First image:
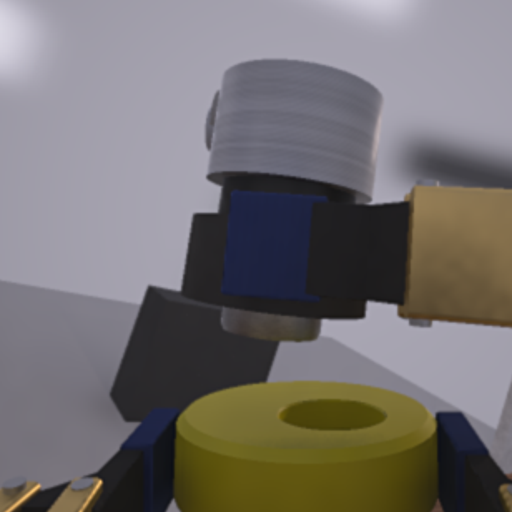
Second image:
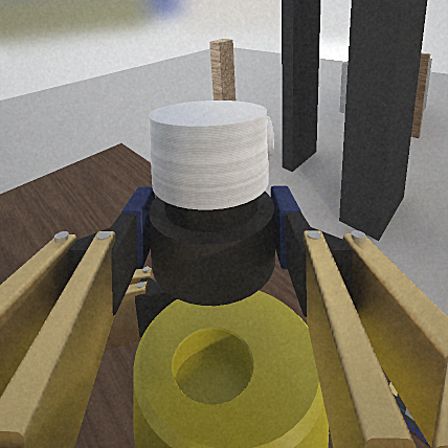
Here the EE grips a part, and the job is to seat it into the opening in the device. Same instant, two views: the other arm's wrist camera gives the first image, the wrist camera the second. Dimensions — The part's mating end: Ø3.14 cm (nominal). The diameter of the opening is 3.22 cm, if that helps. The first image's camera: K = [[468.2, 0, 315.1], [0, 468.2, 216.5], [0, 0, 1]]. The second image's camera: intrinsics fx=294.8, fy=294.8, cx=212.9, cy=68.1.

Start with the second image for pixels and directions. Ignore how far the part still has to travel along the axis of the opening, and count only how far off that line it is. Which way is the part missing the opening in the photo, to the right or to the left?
It's missing it to the right.

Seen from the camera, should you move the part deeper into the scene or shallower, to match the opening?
Shallower

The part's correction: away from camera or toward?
Toward the camera.

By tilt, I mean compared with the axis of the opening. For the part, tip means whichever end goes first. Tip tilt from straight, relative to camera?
7° away from the camera.

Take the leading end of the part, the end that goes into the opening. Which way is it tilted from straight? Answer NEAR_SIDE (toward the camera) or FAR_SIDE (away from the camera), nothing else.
FAR_SIDE
